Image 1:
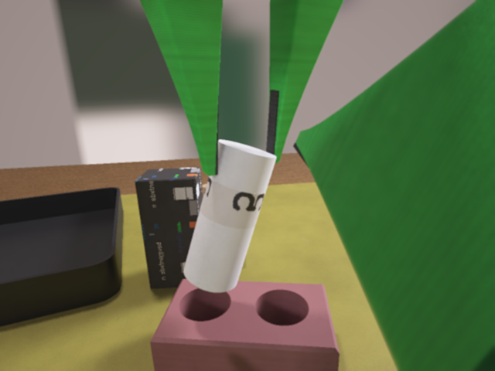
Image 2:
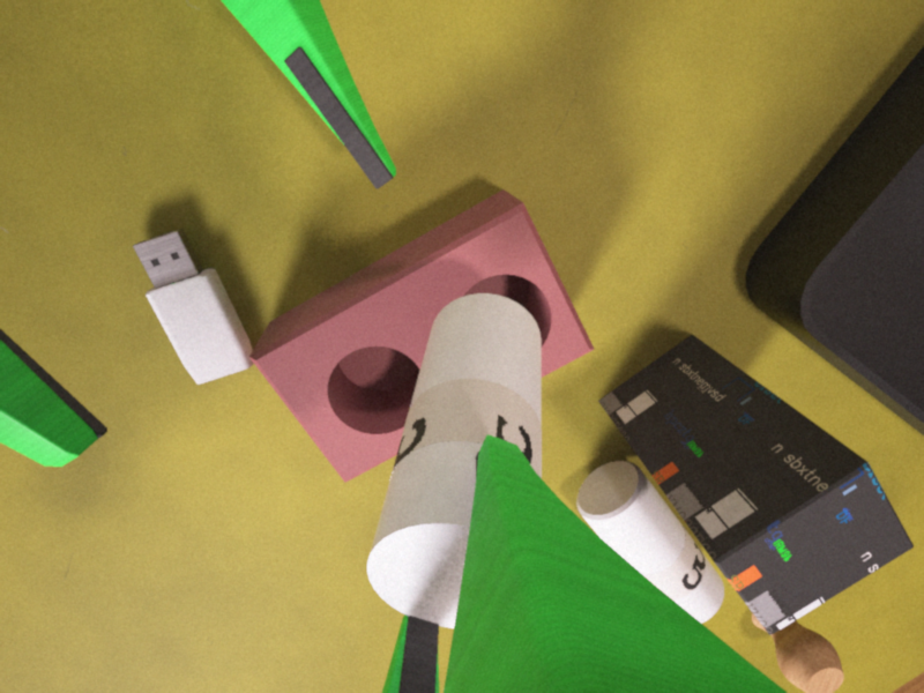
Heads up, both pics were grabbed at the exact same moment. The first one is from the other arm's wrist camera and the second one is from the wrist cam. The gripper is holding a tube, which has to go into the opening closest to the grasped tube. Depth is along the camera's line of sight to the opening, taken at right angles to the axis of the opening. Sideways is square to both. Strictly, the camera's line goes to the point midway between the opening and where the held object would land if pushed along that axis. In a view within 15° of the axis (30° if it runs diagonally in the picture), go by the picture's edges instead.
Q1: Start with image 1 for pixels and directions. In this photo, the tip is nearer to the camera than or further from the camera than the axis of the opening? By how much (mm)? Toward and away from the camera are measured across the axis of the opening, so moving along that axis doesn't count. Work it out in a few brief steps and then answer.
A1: Image 1: tip at (210, 277), opening at (205, 302)
Image 2: tip at (485, 338), opening at (503, 322)
Let g be the gap along the axis, d the offset away from image 1's camera, and s the offset to the right in image 1
s ≈ 3.1 mm
In image 1 it looks 9.8 mm out along the axis: 0.79 g + 0.62 d - 0.01 s = 9.8
In image 2 it looks 1.3 mm out along the axis: 0.37 g + 0.89 d + 0.27 s = 1.3
Solving: g = 17.9 mm, d = -6.9 mm
Answer: nearer, 6.9 mm
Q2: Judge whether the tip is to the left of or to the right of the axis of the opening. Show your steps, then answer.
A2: Tip at (210, 277), opening at (205, 302)
Gap along the axis ≈ 17.8 mm
Pushed straight in, it lands at (212, 311)
Its miss has a component of 6.8 px to the right
Scale that way ≈ 2.2 px/mm
Offset = 6.8 / 2.2 = 3.1 mm
Answer: right
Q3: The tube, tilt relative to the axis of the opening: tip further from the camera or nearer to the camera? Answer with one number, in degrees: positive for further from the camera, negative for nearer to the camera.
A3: -1
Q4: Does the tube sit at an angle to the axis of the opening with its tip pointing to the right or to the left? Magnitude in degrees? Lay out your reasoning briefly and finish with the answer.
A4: Tip at (210, 277)
50 mm back along its center line: (242, 168)
If it were straight, that would be at (201, 165)
The difference has a component of 40.3 px to the right
At about 2.55 px/mm, that's 40.3 / 2.55 = 15.8 mm
Its tail end leans asin(15.8 / 50) = 18° that way, so its tip points to the left
Answer: left, 18 degrees
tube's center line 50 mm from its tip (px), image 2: (460, 531)
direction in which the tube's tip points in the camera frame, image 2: [0.10, -0.57, 0.81]
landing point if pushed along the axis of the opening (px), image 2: (475, 313)
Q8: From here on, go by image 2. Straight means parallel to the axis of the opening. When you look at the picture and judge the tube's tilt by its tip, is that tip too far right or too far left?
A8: The tip is too far right.
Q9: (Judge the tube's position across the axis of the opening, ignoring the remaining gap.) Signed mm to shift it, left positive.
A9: -5.2 mm
